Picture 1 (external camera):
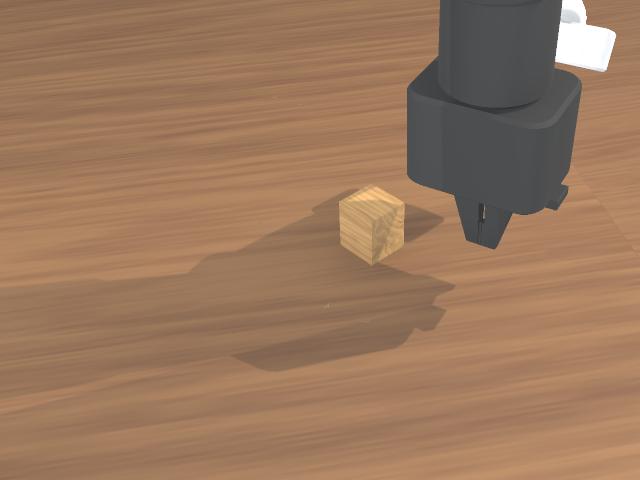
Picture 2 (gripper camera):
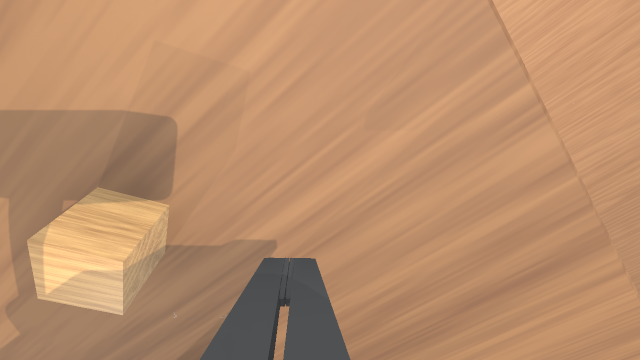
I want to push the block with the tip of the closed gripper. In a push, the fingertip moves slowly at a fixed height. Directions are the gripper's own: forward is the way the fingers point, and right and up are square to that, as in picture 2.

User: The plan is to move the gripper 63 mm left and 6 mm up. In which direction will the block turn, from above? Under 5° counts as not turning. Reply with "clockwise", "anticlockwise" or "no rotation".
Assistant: anticlockwise
